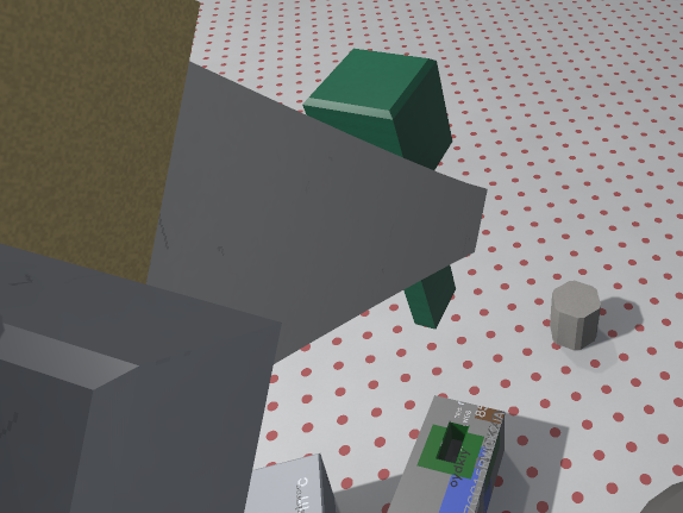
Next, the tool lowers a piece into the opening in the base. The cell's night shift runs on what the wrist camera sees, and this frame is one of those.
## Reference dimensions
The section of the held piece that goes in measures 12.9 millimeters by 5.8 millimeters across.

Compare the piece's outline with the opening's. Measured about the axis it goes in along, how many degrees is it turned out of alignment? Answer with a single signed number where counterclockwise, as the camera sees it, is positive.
-5 degrees
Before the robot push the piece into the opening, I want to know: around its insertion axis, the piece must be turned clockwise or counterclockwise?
Counterclockwise
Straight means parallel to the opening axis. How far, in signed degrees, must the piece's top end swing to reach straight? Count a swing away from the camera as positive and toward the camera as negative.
+5°
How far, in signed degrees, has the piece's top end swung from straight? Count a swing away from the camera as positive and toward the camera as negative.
-5°
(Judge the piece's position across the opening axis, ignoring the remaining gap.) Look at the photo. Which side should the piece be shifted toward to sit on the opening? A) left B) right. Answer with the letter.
B
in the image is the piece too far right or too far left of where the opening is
too far left
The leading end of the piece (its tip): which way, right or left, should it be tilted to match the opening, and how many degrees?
Left, 7°
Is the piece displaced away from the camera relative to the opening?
No
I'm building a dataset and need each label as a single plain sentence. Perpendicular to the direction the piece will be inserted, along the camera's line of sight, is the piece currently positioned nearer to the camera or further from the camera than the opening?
It is positioned nearer to the camera.
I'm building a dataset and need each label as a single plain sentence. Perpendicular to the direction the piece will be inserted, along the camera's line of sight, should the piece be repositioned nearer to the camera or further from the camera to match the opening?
It should be repositioned further from the camera.
